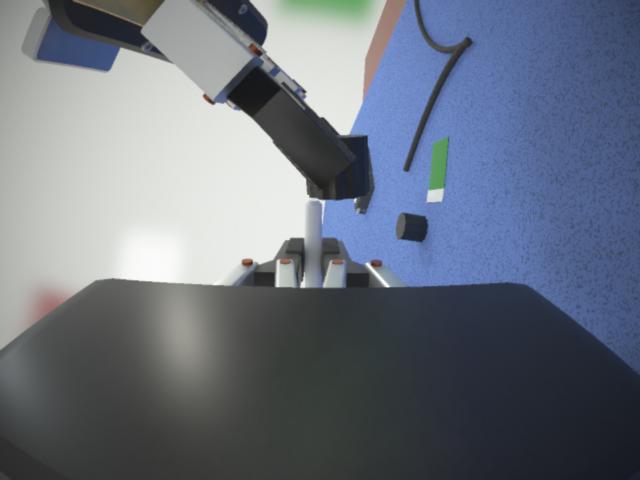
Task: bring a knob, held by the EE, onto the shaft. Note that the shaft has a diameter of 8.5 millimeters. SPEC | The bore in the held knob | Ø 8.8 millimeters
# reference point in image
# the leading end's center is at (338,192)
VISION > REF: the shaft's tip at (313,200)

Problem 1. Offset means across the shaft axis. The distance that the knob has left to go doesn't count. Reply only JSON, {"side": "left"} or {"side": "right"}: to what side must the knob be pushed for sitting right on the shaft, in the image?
{"side": "left"}
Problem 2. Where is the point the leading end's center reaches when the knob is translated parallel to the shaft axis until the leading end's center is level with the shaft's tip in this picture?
(337,214)
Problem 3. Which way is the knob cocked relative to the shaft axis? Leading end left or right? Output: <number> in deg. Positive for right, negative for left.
4.2
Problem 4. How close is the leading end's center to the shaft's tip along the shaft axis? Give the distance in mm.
8 mm
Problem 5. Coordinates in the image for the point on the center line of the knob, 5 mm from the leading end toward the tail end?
(337,179)
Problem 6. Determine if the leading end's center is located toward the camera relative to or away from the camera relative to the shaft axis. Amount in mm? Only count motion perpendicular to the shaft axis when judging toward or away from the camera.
Can't tell exactly from this view: probably between 36 mm toward and 25 mm toward. I'd look again from closer, or from another side.
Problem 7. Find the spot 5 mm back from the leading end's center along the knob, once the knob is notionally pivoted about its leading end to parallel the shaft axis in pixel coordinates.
(338,179)
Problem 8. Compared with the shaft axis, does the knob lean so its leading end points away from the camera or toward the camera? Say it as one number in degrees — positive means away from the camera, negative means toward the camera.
4.1
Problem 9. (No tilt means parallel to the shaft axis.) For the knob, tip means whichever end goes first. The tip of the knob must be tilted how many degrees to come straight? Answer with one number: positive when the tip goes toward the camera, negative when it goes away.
+4.1°
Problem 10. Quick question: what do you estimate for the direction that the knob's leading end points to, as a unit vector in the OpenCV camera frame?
[0.06, 0.93, 0.37]
